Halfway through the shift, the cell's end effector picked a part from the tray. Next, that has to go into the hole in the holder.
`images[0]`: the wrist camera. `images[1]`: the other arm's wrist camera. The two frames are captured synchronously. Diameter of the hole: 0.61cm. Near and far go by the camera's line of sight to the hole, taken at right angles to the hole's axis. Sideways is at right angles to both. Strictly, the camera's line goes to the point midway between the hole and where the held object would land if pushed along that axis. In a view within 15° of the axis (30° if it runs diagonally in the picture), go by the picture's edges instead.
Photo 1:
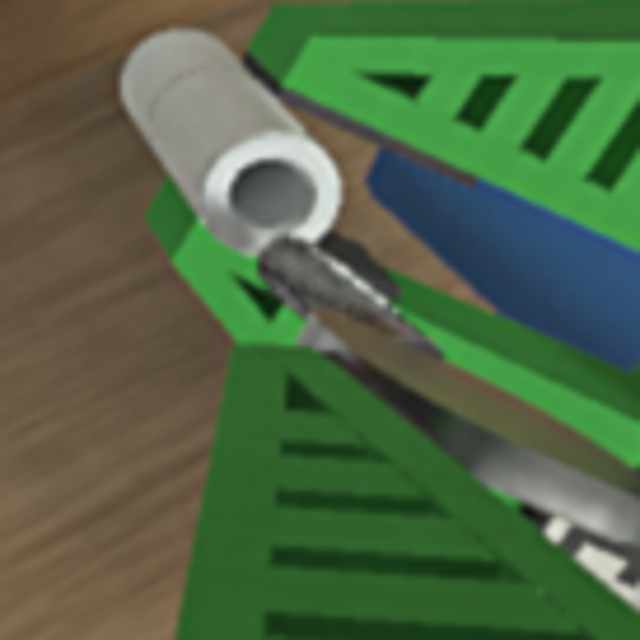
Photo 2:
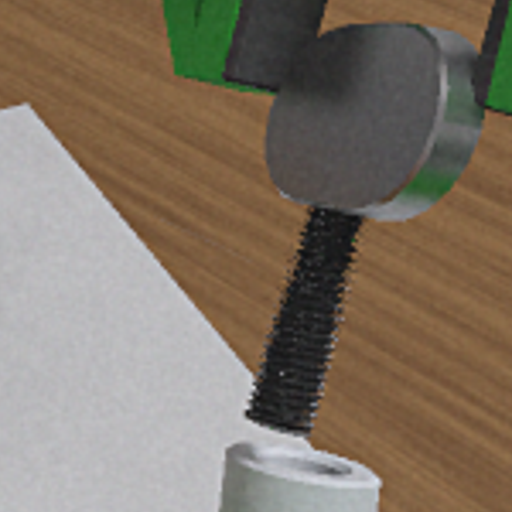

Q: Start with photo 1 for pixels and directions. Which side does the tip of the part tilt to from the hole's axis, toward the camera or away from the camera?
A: away
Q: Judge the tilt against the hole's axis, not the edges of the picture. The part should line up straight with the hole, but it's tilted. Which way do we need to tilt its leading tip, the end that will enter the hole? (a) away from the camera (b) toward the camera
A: b
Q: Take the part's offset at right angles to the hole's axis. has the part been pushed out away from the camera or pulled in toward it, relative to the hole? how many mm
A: pushed out away from the camera, 4 mm
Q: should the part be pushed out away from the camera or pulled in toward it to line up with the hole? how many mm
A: pulled in toward the camera, 4 mm
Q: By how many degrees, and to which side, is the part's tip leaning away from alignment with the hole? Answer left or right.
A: 7 degrees, left
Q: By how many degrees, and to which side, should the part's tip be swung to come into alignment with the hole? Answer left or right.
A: 7 degrees, right
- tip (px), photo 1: (286, 263)
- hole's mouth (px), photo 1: (269, 196)
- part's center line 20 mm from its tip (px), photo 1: (424, 381)
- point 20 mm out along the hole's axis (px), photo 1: (375, 330)
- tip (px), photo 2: (276, 427)
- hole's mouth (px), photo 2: (301, 460)
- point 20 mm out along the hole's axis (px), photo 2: (329, 221)
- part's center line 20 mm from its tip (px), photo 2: (343, 186)
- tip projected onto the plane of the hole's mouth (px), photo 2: (272, 465)
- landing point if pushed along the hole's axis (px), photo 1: (272, 244)
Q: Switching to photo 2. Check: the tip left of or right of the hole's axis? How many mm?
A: 2 mm left
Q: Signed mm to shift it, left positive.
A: -2 mm
